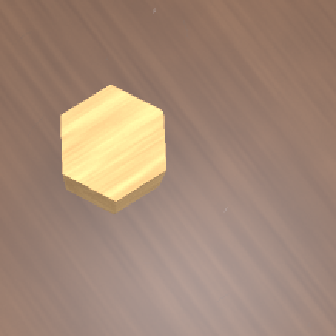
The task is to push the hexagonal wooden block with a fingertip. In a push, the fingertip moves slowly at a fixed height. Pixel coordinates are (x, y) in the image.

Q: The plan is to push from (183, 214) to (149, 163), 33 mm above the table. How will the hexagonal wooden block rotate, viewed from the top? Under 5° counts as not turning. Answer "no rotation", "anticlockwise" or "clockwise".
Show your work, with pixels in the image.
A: In the image, it goes mostly up.
The center of mass is at (112, 152). Projected to the push's height, it's at (112, 146).
The push's line passes right of the center of mass.
Pushing up, right of the center of mass, turns it counterclockwise.
Answer: anticlockwise
